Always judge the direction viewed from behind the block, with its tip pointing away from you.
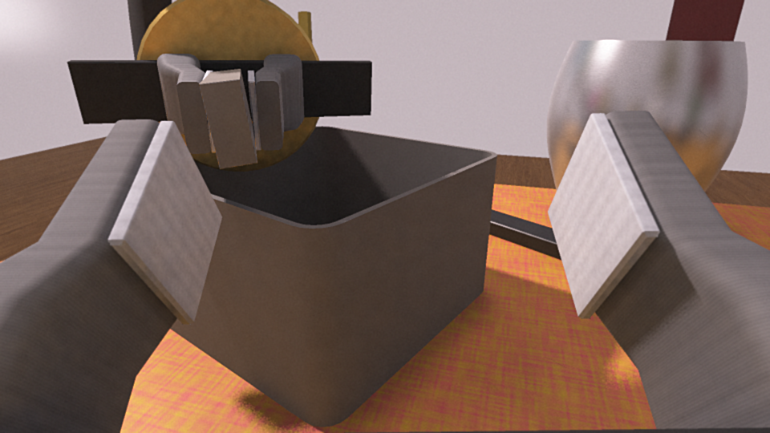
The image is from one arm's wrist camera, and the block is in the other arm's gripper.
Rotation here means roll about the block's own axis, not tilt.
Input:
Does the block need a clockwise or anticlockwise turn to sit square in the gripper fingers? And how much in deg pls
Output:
Anticlockwise, 6°
